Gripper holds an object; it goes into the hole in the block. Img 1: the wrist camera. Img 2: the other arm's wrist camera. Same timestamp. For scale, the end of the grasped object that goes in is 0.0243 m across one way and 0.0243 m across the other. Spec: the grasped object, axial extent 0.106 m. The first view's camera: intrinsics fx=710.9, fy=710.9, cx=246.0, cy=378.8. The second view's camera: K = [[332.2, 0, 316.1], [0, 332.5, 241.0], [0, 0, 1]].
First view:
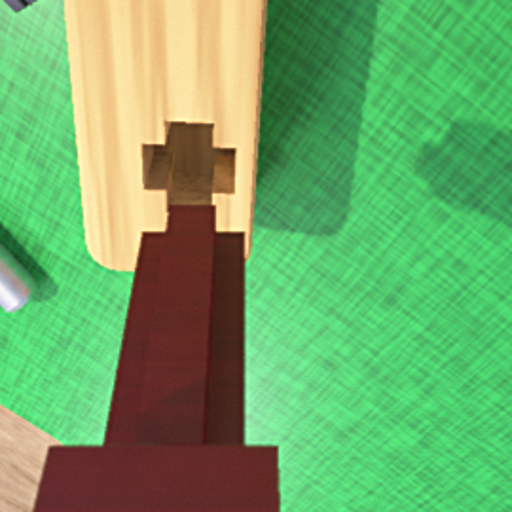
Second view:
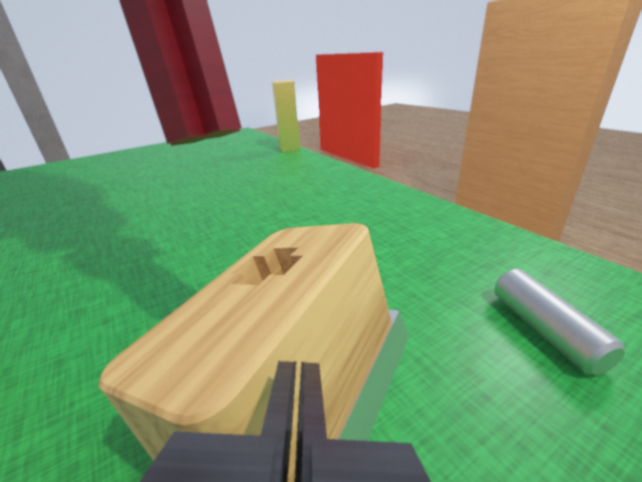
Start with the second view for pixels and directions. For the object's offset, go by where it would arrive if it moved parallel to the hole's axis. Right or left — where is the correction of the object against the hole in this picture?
Right
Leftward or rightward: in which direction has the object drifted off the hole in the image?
Leftward
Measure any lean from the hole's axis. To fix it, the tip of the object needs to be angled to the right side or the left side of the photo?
It needs to be angled to the right side.
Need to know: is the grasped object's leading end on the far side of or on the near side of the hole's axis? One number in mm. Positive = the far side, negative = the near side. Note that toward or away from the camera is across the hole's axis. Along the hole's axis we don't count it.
3.5
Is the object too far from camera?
Yes
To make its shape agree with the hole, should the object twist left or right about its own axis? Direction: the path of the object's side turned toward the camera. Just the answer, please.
left
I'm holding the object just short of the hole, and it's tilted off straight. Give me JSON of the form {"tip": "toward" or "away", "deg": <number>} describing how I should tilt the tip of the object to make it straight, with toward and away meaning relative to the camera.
{"tip": "away", "deg": 6}
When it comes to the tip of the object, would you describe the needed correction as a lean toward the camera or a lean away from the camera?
Away
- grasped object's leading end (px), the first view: [195, 249]
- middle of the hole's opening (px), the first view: [189, 169]
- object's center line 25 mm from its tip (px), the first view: [189, 317]
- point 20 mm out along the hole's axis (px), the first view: [184, 196]
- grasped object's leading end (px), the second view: [206, 137]
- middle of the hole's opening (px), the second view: [266, 264]
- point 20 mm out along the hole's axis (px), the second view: [248, 218]
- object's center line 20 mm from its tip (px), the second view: [187, 75]
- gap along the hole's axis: 51.2 mm
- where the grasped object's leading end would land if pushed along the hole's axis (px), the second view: [258, 264]
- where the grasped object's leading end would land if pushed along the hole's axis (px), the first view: [204, 170]
